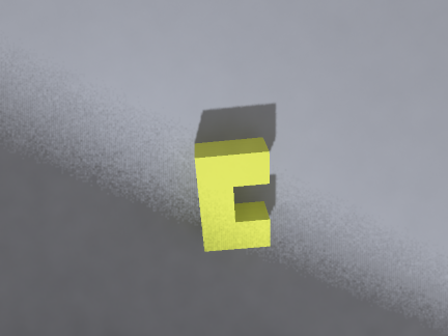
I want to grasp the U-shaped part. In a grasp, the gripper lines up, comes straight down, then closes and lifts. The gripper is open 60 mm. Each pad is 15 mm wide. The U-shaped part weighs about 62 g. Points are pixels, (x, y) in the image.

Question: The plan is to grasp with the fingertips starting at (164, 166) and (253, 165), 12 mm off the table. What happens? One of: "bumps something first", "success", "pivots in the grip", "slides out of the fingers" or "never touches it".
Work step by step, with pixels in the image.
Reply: Way in: a finger hits the U-shaped part at (268, 180).
Answer: bumps something first
